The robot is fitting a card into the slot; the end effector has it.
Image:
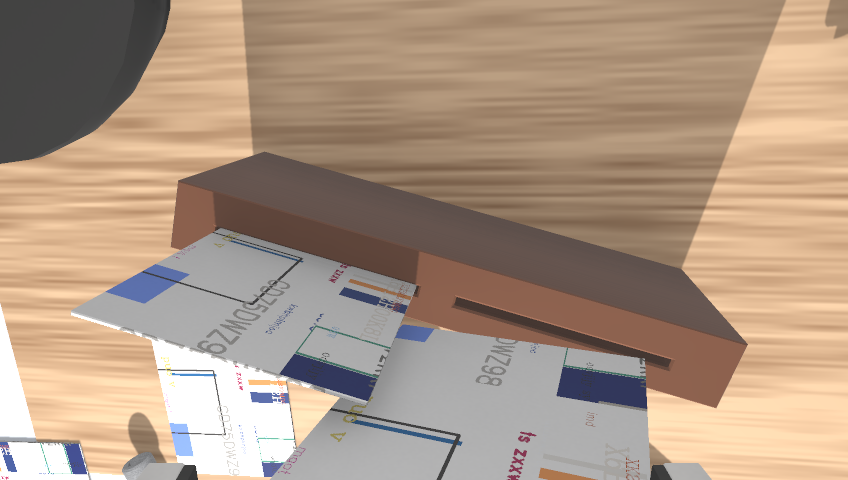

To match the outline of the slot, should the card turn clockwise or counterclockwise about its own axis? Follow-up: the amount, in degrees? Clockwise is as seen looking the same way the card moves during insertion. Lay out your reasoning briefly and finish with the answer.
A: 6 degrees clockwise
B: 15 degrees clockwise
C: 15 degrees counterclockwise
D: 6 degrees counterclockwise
Across its tip, its midline runs from (408, 326) to (637, 359)
Matched to the slot, that would run from (411, 301) to (630, 386)
So it's rolled about 15° counterclockwise
Answer: B
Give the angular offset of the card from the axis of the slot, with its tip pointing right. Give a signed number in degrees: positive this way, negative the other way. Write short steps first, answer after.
Tip at (515, 341)
30 mm back along its center line: (484, 419)
If it were straight, that would be at (518, 421)
The difference has a component of 33.9 px left
At about 5.75 px/mm, that's 33.9 / 5.75 = 5.9 mm
Its rear end leans asin(5.9 / 30) = 11° that way, so its tip points right
Answer: 11
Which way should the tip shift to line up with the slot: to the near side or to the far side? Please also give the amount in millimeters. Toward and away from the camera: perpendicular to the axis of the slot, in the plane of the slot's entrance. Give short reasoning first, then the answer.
Tip at (515, 341), slot at (561, 332)
Gap along the axis ≈ 16.3 mm
Pushed straight in, it lands at (514, 311)
Its miss has a component of 25.3 px to the near side
Scale that way ≈ 3.66 px/mm
Offset = 25.3 / 3.66 = 6.9 mm
Answer: 6.9 mm to the far side
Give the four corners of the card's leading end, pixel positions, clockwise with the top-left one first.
(408, 324), (637, 357), (637, 361), (408, 328)
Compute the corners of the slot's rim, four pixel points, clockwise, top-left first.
(456, 297), (672, 360), (668, 368), (454, 305)
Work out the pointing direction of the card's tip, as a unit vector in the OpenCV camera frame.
[0.33, -0.29, 0.90]
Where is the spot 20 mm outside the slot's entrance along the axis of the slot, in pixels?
(570, 373)
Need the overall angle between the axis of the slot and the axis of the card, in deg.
11
